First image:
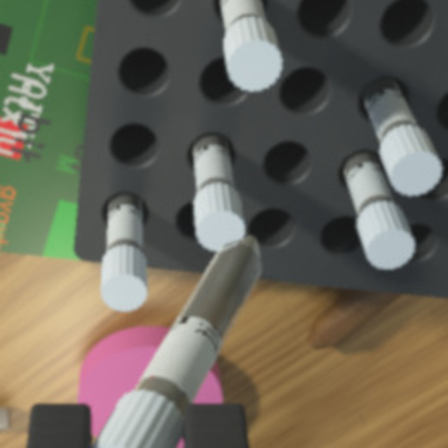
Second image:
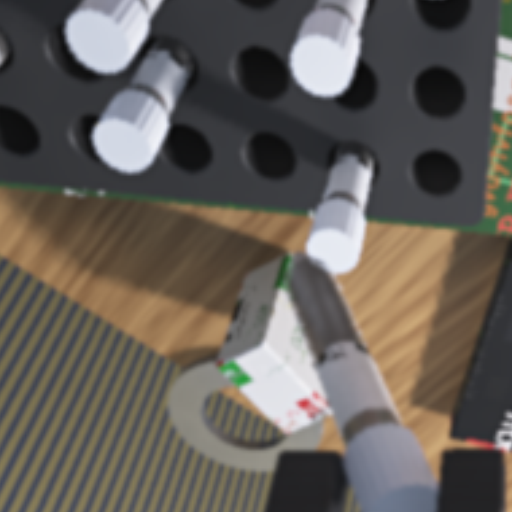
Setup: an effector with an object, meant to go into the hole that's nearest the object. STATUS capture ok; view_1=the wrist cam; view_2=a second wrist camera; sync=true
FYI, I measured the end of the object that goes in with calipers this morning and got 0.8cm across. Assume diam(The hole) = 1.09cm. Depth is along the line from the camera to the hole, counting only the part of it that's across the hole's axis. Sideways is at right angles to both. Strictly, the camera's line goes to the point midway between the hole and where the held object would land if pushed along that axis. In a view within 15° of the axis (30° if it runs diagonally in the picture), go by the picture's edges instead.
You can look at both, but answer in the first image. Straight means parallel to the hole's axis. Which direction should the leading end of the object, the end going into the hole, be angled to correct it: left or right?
left

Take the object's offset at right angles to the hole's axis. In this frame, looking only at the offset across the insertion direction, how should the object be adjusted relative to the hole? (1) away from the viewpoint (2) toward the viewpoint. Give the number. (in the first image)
2

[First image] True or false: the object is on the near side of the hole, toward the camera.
False

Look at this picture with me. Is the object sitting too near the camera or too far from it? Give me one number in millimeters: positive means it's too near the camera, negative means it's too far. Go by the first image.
-1 mm
